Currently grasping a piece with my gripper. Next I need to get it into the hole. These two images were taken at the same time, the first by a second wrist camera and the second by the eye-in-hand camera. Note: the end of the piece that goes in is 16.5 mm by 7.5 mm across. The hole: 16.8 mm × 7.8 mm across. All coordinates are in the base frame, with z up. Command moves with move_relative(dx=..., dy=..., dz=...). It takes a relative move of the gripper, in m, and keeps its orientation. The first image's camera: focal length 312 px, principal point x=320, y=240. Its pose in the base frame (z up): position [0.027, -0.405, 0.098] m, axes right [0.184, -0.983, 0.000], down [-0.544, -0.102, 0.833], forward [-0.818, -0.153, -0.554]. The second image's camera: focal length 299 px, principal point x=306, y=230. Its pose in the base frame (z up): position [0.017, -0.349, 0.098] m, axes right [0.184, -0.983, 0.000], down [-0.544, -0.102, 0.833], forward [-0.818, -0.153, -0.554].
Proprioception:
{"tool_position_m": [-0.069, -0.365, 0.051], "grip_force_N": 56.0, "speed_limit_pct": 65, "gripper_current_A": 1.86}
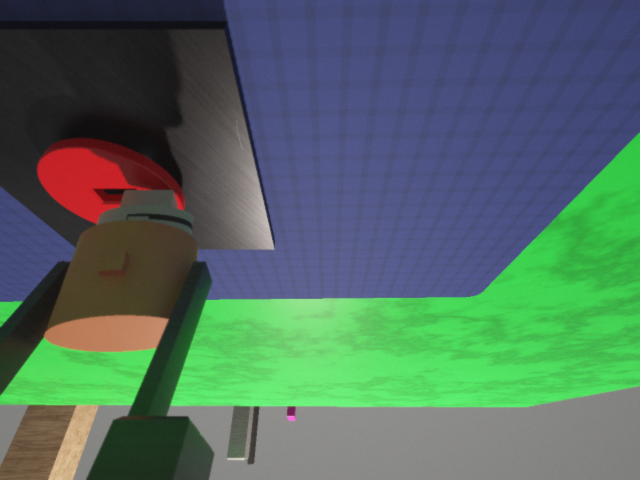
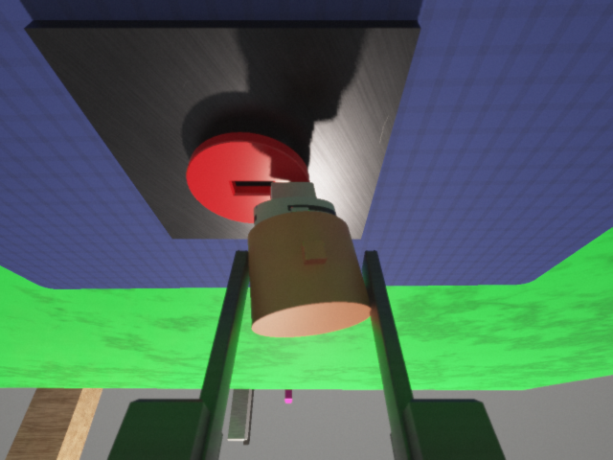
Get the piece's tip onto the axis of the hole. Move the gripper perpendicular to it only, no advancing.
move_relative(dx=-0.006, dy=0.015, dz=0.000)
